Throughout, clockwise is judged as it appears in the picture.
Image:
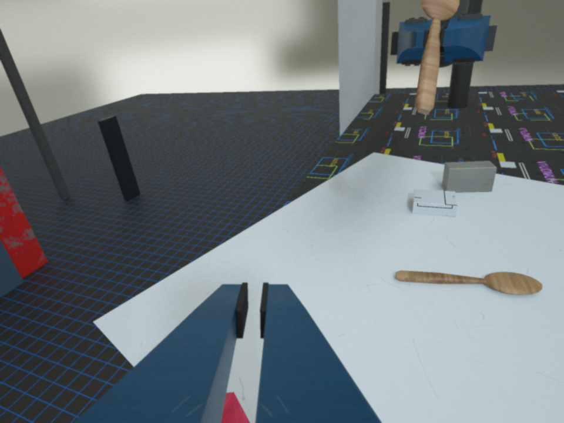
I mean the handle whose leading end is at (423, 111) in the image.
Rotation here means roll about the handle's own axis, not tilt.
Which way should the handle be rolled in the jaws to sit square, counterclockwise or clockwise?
Counterclockwise
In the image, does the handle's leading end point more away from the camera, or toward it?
Toward
